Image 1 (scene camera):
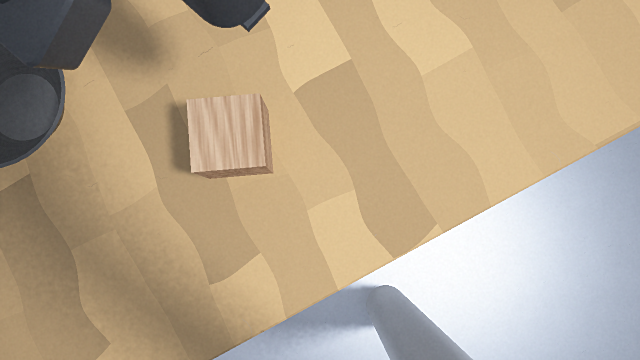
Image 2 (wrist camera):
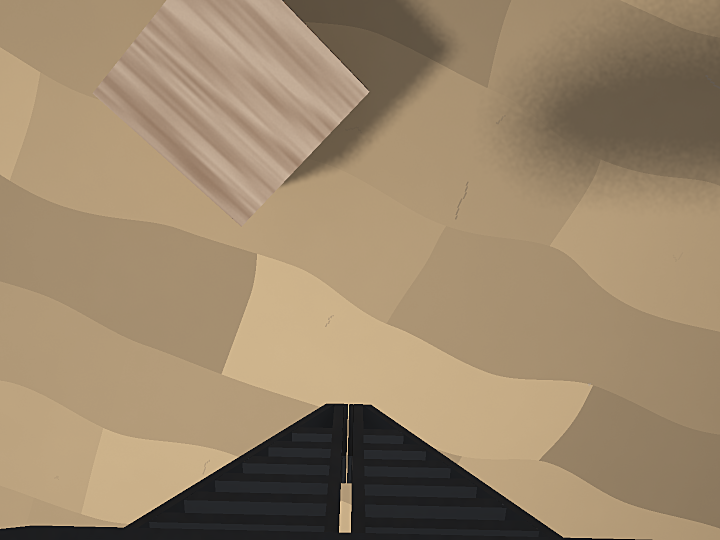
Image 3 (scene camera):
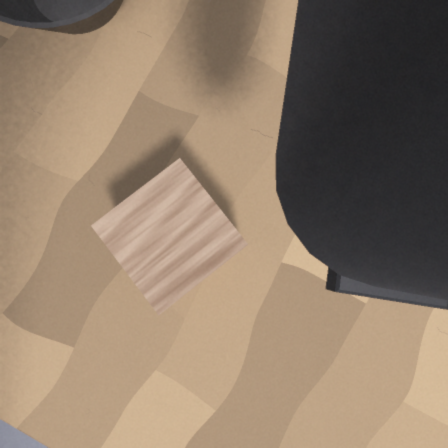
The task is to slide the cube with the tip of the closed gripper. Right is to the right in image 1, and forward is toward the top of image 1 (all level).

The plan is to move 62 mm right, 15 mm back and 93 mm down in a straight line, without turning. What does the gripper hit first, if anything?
Nothing
